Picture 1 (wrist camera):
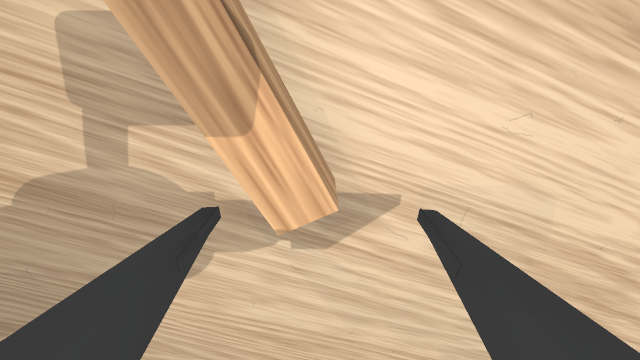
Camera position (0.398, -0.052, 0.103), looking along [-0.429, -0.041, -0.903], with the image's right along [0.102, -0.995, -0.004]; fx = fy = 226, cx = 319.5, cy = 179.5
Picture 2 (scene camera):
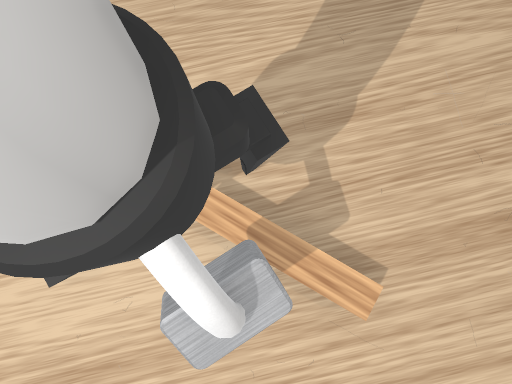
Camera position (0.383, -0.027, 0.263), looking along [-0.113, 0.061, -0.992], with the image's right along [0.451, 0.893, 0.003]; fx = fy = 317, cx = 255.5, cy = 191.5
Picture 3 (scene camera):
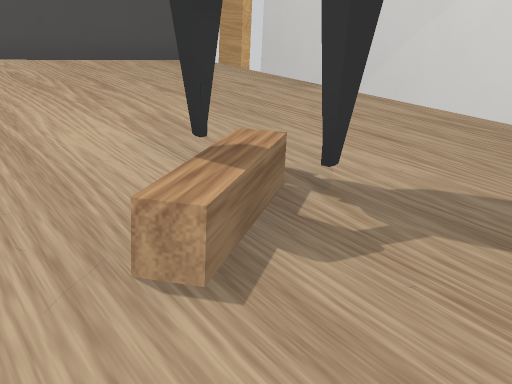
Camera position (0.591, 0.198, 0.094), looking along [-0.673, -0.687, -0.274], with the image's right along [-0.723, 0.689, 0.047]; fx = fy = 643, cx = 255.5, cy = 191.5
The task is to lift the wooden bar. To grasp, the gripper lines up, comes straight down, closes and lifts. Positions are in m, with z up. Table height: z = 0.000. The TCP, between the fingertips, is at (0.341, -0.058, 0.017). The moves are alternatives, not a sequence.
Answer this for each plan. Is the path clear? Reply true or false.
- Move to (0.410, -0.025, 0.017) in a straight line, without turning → true
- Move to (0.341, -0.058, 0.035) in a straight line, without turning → true
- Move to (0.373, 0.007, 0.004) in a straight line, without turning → false
